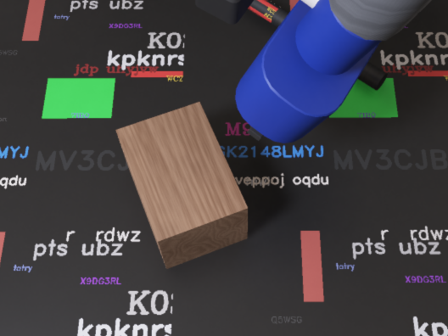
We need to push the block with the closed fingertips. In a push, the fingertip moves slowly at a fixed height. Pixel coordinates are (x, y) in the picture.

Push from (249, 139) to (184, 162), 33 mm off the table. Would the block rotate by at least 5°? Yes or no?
Yes
